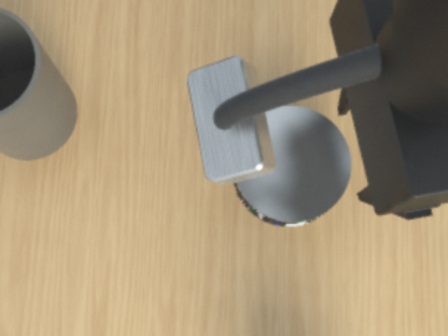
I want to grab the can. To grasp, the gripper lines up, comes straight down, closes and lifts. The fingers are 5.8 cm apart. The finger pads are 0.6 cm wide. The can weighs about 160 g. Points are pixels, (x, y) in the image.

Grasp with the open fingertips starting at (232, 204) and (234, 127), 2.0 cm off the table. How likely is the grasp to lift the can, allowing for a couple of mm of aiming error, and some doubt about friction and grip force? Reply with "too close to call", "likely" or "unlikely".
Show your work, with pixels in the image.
Way in: clear.
The fingers overlap it by 1.5 cm from their tips.
They only catch its edge, so the first finger pushes it aside.
Answer: unlikely
